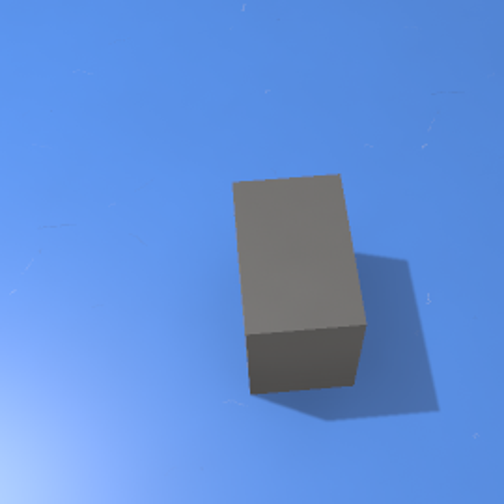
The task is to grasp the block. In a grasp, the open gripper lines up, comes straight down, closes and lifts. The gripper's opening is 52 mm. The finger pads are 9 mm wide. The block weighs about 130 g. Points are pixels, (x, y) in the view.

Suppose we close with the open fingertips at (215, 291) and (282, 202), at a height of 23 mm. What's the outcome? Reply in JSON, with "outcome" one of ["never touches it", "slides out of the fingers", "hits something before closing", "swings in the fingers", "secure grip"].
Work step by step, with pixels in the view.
Way in: clear.
The fingers overlap it by 27 mm from their tips.
They meet a corner or a slope.
That's too steep for friction to hold.
Answer: {"outcome": "slides out of the fingers"}
